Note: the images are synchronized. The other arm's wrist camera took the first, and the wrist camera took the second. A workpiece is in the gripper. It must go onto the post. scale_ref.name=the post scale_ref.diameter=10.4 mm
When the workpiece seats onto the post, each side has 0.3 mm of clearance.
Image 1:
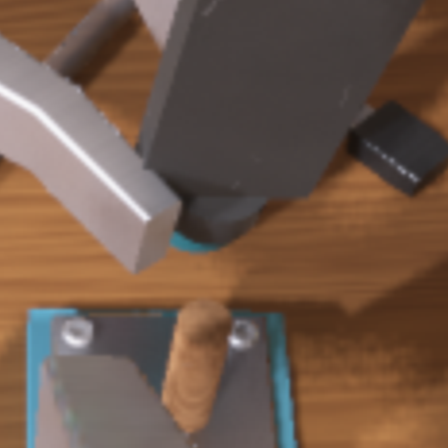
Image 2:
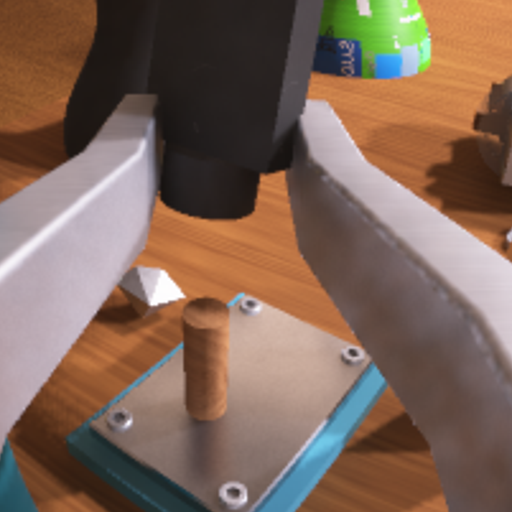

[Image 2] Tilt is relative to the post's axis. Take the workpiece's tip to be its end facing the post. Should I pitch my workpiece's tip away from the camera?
Yes.
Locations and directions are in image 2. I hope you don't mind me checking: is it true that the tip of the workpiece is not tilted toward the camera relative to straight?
No
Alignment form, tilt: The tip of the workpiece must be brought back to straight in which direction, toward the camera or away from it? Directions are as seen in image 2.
The tip must be brought back 13° away from the camera.
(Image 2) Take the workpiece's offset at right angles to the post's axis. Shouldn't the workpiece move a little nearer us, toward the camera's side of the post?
No
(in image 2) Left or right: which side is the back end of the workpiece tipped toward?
Right
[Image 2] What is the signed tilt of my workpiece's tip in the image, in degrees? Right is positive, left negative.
-7°
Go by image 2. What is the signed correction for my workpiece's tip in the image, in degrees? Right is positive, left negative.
7°
